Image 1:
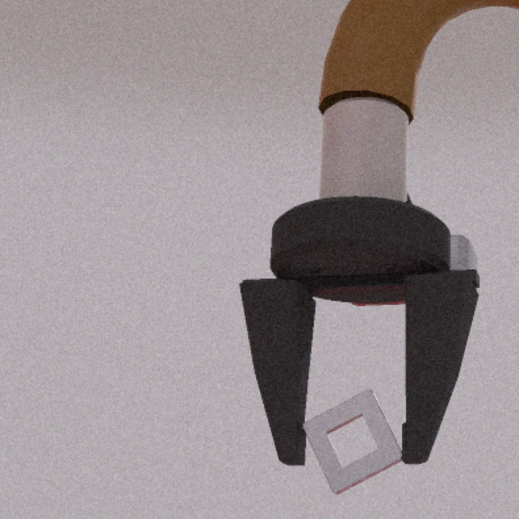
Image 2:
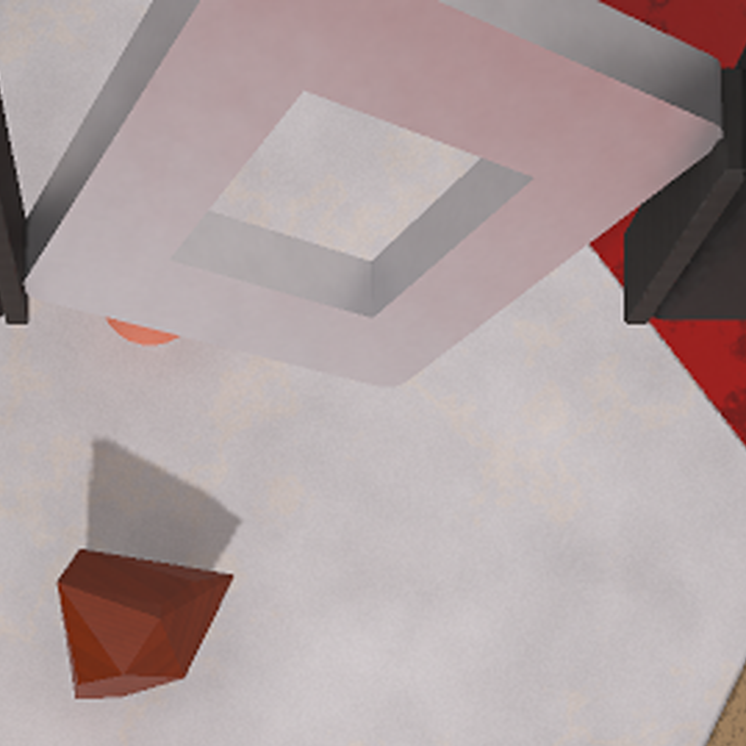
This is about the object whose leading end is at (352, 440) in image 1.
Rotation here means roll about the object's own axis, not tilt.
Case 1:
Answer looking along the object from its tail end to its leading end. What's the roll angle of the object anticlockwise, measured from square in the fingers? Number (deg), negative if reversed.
-27
